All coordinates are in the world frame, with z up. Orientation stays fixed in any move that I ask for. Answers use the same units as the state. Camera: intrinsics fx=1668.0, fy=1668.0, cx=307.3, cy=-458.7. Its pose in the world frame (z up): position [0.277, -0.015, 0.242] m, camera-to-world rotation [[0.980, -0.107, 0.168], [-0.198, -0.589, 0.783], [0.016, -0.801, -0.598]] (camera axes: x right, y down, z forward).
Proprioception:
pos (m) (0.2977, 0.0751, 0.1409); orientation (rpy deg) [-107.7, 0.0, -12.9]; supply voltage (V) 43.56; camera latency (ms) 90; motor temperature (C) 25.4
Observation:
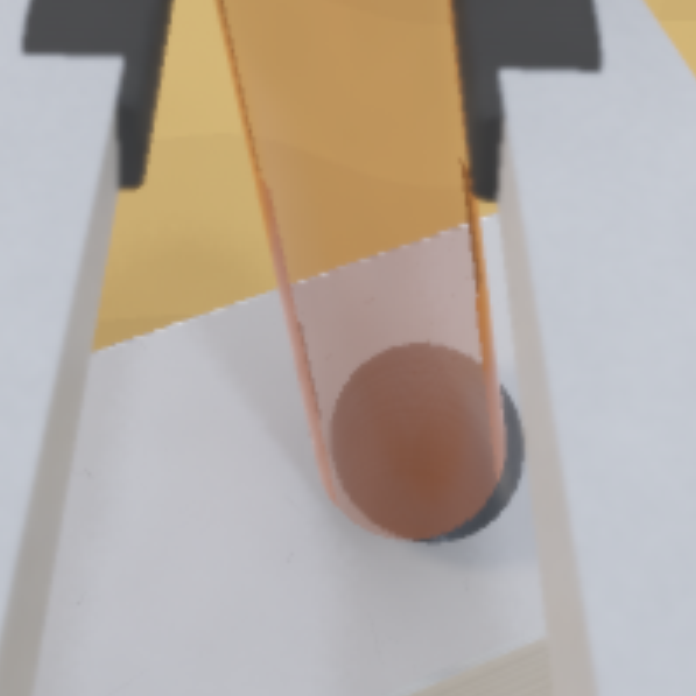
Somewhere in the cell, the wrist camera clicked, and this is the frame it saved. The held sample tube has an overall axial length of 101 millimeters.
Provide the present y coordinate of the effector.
0.0751
